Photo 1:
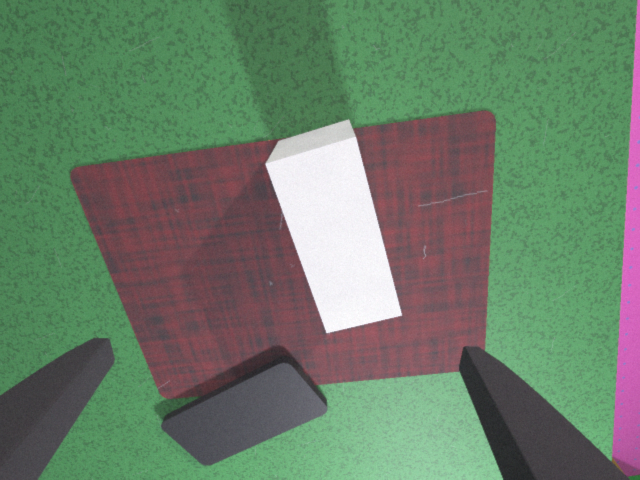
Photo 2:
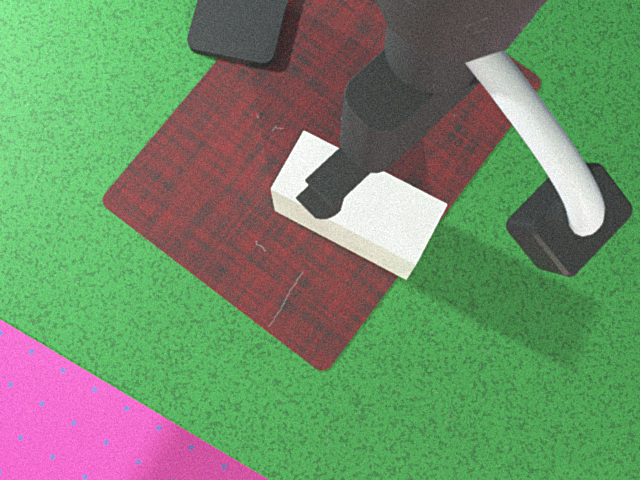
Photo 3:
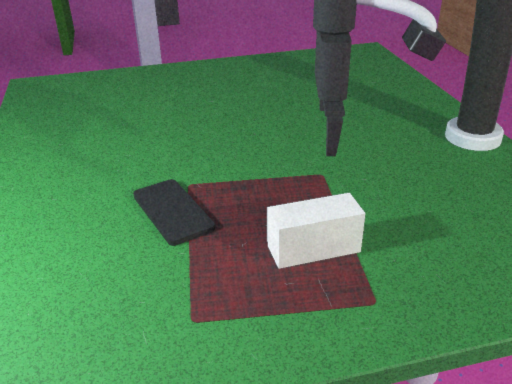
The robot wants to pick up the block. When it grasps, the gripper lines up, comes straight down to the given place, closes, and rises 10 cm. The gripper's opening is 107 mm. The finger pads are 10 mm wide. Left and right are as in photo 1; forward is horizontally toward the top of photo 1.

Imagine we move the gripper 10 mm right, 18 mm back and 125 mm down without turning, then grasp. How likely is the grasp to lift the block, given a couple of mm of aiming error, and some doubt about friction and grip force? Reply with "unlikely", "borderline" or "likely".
likely

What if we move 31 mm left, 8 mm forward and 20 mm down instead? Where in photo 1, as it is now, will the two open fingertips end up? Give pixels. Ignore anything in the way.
[46, 291] and [355, 298]

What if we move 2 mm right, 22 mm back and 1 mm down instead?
[132, 399] and [455, 406]
